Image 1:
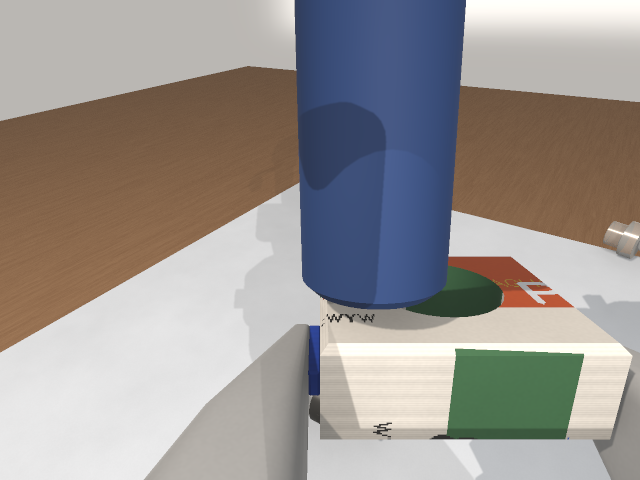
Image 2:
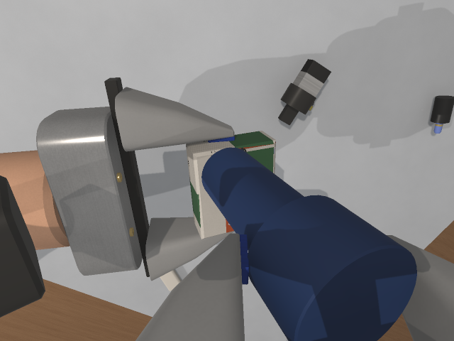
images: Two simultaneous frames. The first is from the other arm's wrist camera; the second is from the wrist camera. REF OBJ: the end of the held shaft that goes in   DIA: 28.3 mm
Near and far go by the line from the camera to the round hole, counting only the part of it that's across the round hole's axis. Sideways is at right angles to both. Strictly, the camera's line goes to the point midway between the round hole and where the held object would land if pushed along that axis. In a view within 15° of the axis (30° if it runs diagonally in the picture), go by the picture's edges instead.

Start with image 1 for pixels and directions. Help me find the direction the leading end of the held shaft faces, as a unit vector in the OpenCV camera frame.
[0.02, 0.96, 0.26]
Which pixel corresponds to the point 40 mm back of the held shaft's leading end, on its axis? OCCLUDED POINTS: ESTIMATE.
[376, 71]
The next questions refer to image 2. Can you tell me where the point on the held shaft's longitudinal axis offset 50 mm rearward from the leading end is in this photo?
[277, 224]
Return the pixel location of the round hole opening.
[242, 190]
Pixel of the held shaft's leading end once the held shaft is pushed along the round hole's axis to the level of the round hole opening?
[223, 168]
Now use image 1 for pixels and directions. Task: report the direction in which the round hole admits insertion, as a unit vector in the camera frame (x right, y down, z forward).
[0.00, 0.95, 0.31]
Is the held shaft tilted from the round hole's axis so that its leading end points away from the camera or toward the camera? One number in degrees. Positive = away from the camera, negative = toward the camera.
-2.5
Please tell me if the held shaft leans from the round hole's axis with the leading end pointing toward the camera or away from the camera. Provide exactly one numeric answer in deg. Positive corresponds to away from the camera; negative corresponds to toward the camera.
-2.5
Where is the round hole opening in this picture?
[434, 286]
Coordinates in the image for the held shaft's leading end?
[372, 284]
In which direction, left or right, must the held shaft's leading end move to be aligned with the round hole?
Right
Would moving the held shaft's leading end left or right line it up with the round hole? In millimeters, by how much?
Right, 13.0 mm
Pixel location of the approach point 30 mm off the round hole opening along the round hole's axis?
[447, 152]
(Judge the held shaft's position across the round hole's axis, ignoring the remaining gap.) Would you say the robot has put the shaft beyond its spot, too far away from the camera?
No
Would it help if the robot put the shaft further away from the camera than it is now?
Yes
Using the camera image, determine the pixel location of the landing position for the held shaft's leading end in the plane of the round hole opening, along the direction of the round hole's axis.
[371, 306]
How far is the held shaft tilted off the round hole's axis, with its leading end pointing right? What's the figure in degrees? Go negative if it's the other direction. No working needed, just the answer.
1.5
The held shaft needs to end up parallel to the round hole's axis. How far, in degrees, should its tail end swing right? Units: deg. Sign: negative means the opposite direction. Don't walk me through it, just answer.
1.5
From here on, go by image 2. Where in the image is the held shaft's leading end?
[226, 172]
